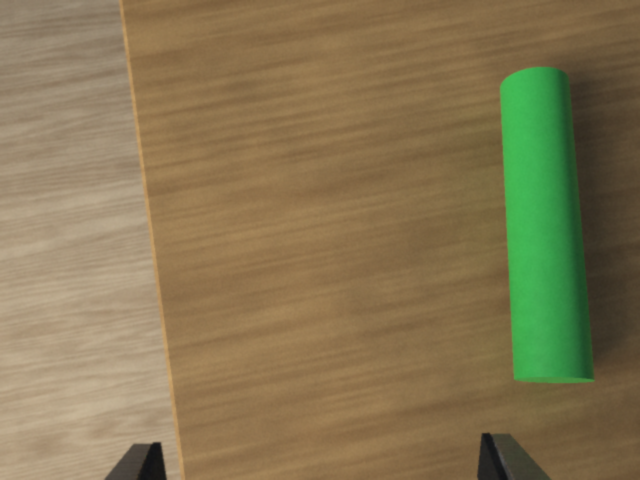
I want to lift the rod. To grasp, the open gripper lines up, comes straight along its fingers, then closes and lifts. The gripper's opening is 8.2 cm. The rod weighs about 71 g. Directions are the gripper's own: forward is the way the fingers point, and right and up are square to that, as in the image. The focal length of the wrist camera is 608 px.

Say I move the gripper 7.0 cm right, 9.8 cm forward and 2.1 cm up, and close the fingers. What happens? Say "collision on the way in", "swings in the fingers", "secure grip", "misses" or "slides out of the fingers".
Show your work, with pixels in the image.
Open fingertips: [389, 236] and [596, 231]
Their height above the table: 1.8 cm
Way in: clear.
The fingers overlap it by 2.0 cm from their tips.
Width at the pads: 2.9 cm
Once gripped, the pads press on it about 15° from head-on.
Weight: about 71 g
Center of mass: [543, 221]
The pads can hold that.
Answer: secure grip

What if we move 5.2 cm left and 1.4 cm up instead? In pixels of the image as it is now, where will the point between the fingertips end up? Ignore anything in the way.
[115, 422]

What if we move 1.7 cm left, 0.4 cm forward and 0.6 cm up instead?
[255, 430]
